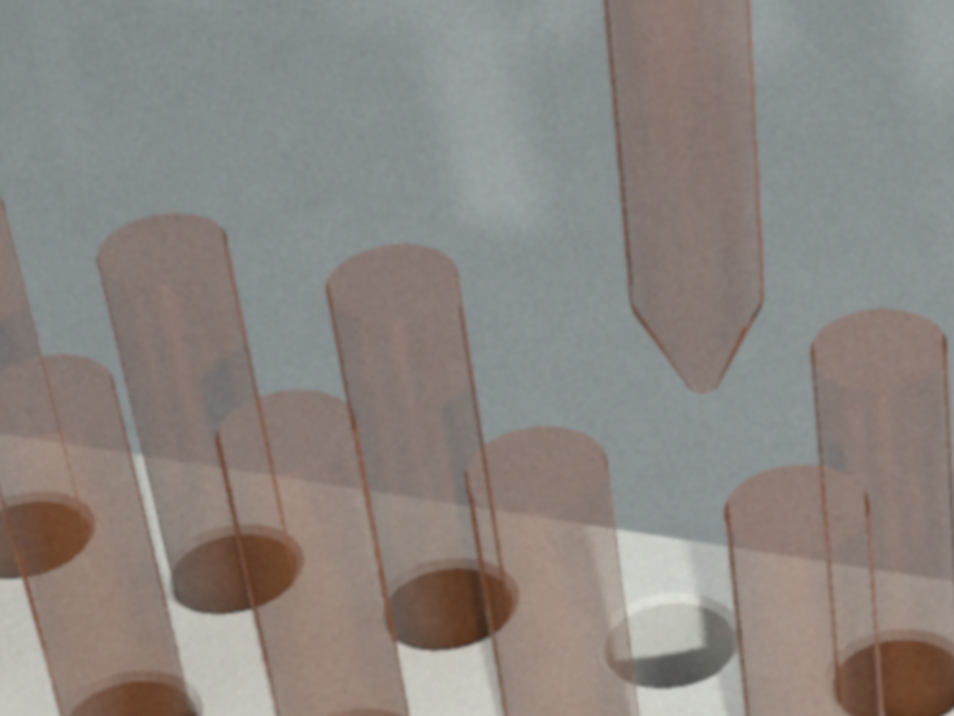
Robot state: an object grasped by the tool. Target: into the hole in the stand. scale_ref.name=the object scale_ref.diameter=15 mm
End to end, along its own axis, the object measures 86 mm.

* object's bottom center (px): (703, 381)
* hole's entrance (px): (669, 640)
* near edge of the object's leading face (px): (704, 393)
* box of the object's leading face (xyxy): [686, 370, 719, 393]
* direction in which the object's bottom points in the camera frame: [0.01, 0.66, 0.75]
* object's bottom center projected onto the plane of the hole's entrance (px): (728, 623)
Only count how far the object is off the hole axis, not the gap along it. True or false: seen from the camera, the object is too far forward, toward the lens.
False
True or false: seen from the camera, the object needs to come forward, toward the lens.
True
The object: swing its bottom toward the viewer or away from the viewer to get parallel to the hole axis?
toward
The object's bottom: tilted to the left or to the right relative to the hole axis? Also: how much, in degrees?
left, 1 degree
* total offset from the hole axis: 0.7 cm
